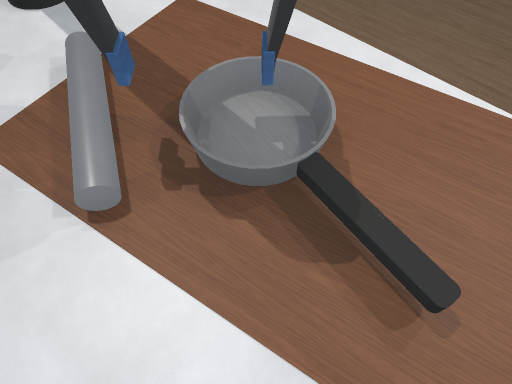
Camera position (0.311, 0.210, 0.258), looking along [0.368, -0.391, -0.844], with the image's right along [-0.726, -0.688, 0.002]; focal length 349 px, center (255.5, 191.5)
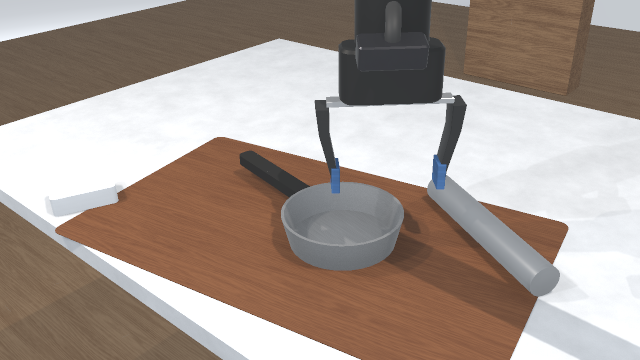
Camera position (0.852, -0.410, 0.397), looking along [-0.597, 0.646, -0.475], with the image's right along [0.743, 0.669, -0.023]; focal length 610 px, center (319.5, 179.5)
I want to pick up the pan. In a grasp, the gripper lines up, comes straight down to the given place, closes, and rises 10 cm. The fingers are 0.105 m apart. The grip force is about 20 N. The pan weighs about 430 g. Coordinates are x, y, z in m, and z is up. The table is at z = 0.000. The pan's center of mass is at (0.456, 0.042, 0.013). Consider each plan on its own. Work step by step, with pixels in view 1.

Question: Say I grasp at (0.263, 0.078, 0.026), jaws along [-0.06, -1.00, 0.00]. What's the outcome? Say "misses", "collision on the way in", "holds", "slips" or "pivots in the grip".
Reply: Open fingertips: (398, 362) and (483, 251)
Their height above the table: 0.026 m
Way in: clear.
The fingers overlap it by 0.008 m from their tips.
Width at the pads: 0.022 m
Once gripped, the pads press on it head-on.
Weight: about 430 g
Center of mass: (265, 133), 0.193 m horizontally from the middle of where it's gripped
That's more twist than the pads can resist.
Answer: pivots in the grip

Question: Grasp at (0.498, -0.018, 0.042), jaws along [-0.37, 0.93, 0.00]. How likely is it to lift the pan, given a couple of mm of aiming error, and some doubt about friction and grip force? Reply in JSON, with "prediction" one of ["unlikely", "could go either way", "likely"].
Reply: Open fingertips: (256, 92) and (293, 28)
Their height above the table: 0.042 m
Way in: clear.
Between the pads: nothing. They close 0.004 m short of it.
Answer: {"prediction": "unlikely"}
